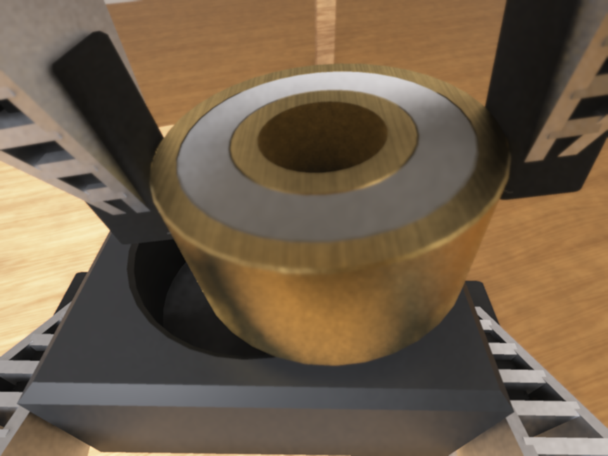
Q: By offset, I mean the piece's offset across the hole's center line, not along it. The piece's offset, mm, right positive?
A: 11.5 mm
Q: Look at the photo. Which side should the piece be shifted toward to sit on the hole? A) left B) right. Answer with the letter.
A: A
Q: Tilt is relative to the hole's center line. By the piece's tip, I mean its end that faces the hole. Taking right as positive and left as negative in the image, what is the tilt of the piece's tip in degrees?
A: 7.0°
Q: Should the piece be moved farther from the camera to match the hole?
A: Yes
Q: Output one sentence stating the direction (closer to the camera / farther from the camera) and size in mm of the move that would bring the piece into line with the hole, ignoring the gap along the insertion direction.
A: Move it 3.5 mm farther from the camera.
